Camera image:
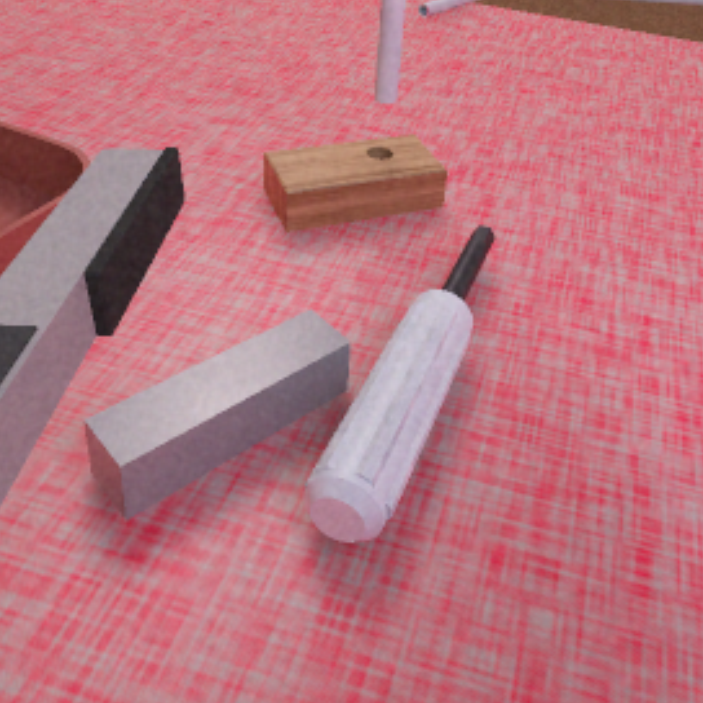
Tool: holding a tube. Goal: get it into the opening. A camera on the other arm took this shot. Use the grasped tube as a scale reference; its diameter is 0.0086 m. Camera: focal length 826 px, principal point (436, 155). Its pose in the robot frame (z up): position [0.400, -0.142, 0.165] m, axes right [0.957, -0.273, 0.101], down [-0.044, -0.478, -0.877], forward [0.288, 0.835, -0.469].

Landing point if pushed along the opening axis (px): (381, 148)
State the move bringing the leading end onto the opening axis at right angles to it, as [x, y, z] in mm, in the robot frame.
[-1.5, -3.6, 0.0]
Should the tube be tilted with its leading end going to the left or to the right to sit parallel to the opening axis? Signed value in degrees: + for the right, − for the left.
0
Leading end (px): (385, 99)
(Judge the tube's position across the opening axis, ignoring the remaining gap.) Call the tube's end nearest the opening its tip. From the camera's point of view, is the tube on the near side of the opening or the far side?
The far side.
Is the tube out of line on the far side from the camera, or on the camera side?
On the far side from the camera, 4 mm.
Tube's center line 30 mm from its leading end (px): (391, 22)
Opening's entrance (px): (379, 152)
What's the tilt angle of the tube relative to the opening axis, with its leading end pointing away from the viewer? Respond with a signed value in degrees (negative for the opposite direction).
0
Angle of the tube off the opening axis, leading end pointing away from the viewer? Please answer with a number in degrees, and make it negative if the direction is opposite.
0
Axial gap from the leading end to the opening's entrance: 21 mm
